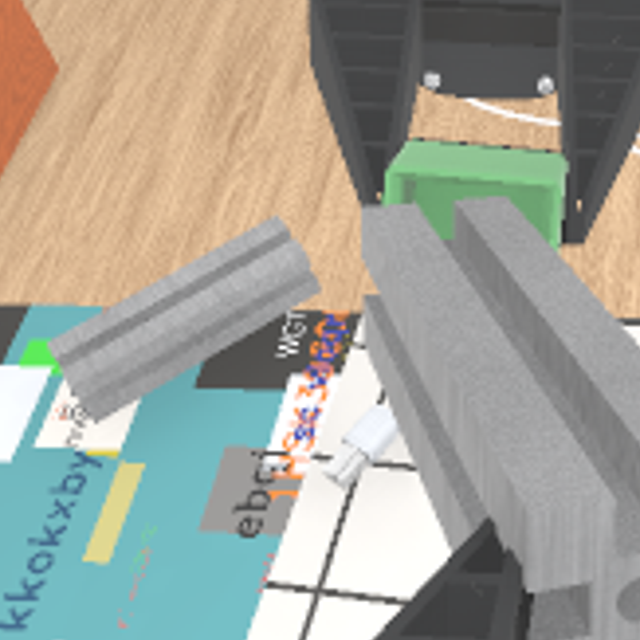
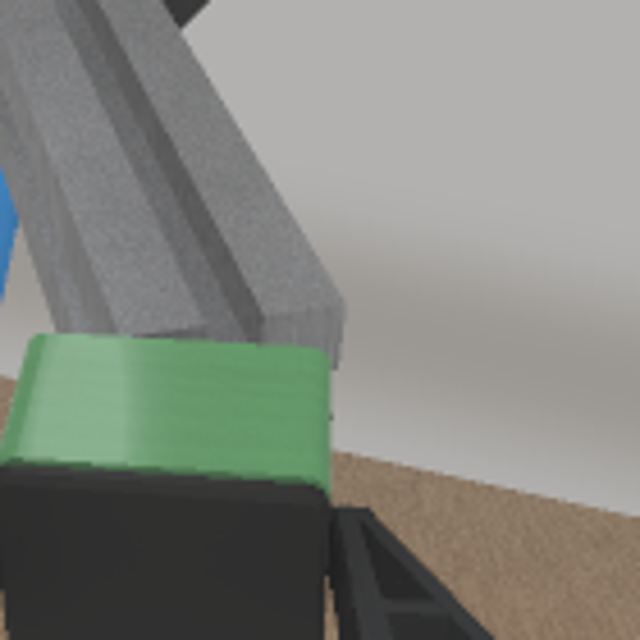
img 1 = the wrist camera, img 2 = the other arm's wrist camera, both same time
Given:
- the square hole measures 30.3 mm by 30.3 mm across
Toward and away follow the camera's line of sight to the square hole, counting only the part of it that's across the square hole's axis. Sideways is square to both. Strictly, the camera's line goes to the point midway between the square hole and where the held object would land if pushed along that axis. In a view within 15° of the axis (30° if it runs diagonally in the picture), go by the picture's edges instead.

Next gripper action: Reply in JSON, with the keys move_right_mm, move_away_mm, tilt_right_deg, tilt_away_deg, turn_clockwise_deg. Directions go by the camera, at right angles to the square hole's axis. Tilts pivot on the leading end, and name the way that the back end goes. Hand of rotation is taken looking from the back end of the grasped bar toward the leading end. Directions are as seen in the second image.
{"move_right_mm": -5.8, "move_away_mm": -0.1, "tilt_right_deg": 22, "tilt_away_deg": -2, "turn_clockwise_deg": 3}
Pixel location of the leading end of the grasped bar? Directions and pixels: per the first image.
(435, 270)
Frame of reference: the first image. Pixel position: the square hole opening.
(468, 255)
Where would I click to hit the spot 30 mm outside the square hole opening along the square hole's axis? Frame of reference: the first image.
(448, 309)
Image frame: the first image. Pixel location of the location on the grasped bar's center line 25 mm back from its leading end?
(464, 317)
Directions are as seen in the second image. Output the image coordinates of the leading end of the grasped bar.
(229, 409)
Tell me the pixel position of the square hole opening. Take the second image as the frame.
(179, 451)
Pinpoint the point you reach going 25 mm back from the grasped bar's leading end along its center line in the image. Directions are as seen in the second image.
(176, 294)
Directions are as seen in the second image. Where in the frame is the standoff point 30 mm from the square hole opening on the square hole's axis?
(198, 301)
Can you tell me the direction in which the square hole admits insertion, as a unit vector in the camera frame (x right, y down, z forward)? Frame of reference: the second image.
[-0.13, 0.52, -0.84]
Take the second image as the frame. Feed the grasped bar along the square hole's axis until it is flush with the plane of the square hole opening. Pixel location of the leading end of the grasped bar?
(224, 458)
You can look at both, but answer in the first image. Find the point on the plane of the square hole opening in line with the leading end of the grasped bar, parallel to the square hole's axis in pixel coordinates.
(441, 256)
